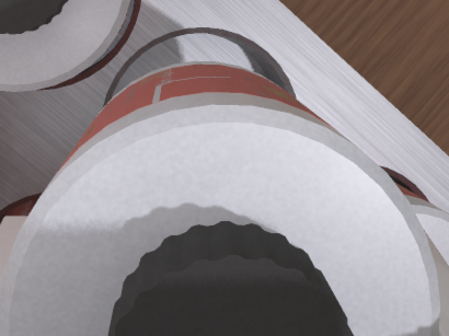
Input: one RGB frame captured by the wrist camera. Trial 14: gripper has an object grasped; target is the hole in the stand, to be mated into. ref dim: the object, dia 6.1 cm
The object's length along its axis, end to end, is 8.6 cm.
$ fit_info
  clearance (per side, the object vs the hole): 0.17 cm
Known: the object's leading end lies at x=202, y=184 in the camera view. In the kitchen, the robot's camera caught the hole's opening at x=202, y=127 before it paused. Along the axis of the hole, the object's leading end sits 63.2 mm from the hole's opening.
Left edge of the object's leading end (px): x=84, y=185
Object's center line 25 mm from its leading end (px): x=207, y=216
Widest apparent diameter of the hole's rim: 189 px
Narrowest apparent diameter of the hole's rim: 184 px
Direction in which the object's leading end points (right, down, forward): [-0.07, -0.10, 0.99]
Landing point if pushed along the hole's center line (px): x=180, y=140
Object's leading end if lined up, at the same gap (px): x=232, y=166

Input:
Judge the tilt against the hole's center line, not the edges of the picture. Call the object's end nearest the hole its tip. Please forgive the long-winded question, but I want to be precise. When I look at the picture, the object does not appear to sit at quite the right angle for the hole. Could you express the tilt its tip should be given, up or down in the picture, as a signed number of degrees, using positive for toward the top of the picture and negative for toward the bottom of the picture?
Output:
-2°

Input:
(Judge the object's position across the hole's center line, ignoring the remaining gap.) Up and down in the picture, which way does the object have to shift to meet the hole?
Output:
Up

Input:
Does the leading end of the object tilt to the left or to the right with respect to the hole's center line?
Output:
Right
